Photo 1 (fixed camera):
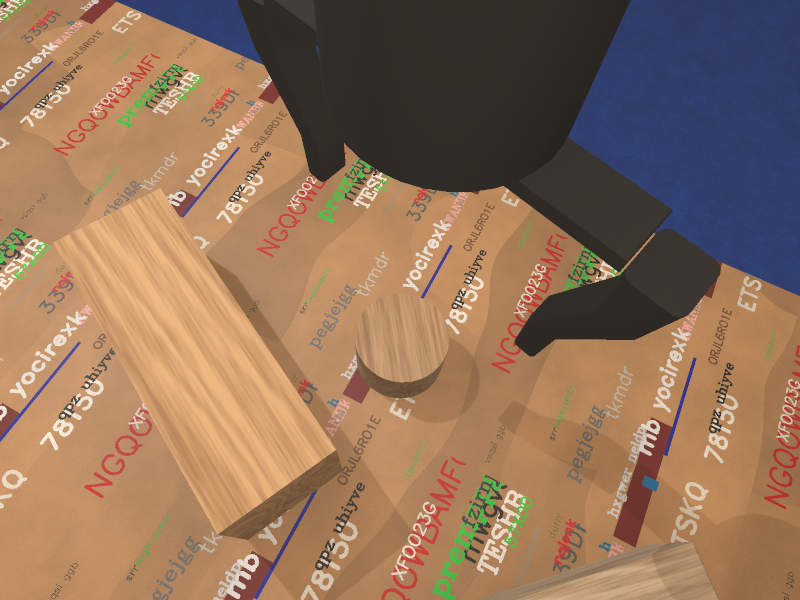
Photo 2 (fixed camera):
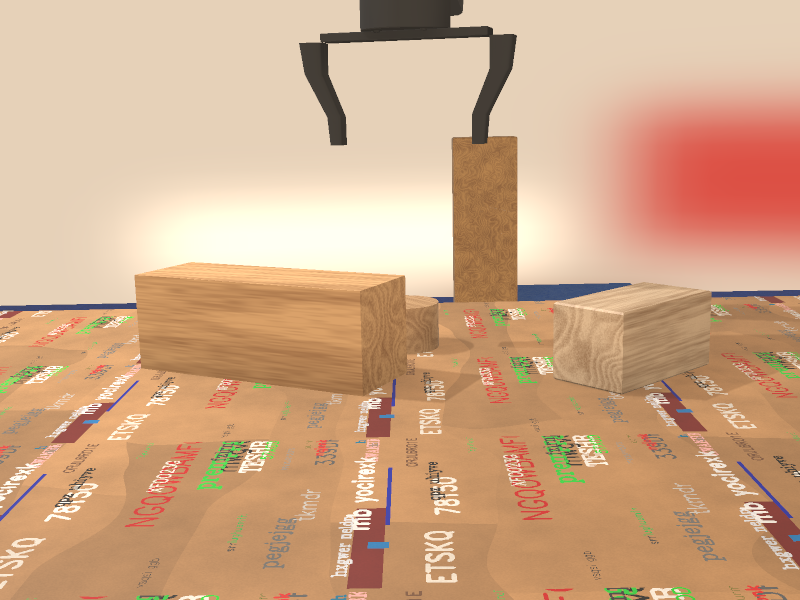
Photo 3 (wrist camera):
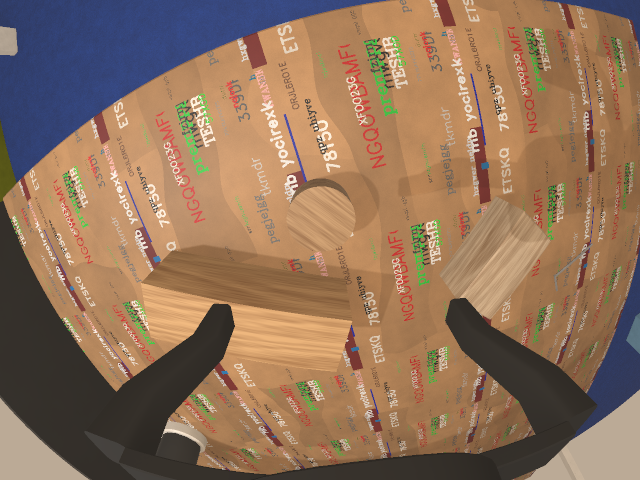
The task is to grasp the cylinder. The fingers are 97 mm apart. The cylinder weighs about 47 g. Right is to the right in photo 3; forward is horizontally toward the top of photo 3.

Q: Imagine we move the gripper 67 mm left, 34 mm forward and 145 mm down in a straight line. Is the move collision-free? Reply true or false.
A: false
